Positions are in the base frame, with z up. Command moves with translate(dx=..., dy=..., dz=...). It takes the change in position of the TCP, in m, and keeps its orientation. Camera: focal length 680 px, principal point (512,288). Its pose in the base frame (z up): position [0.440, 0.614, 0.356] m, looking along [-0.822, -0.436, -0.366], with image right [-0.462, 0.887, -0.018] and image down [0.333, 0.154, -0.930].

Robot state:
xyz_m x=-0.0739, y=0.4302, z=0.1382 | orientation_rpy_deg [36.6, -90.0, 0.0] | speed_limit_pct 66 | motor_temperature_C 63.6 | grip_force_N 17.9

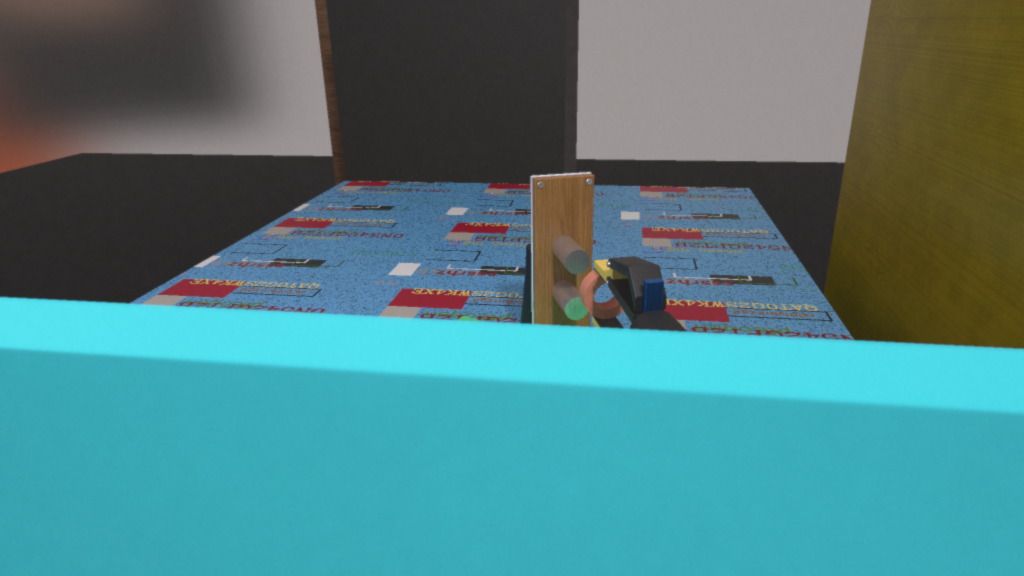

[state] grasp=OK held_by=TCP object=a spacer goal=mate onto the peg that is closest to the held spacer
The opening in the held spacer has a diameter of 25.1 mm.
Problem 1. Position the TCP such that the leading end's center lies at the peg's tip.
translate(dx=-0.0564, dy=-0.0465, dz=0.0000)
